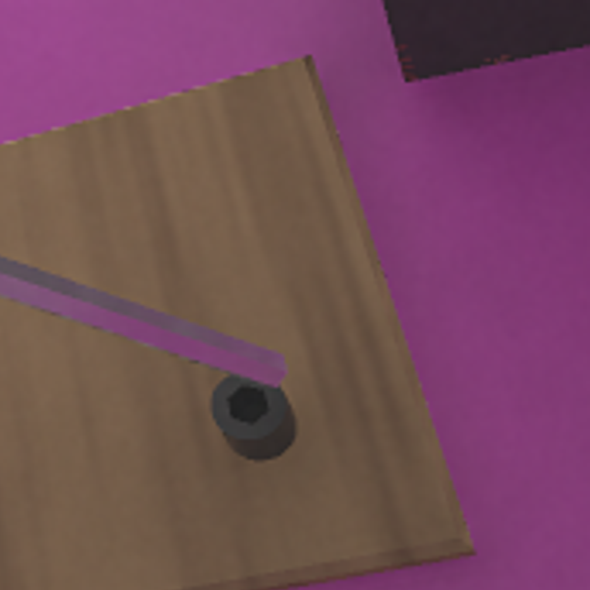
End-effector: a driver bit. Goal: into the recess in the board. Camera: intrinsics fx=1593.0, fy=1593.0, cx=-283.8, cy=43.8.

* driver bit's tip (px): x=274, y=370
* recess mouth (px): x=248, y=404
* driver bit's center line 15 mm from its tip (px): x=140, y=324
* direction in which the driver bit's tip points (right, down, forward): [0.86, 0.33, 0.38]
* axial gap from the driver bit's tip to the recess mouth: 3.9 mm
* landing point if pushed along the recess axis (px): x=283, y=389

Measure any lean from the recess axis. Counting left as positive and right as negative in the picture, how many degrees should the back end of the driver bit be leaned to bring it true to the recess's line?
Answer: -32°

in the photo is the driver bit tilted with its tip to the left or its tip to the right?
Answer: right

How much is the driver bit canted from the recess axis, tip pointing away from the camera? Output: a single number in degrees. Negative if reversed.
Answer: -10

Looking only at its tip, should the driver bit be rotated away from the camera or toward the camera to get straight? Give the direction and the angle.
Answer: Away from the camera, 10°
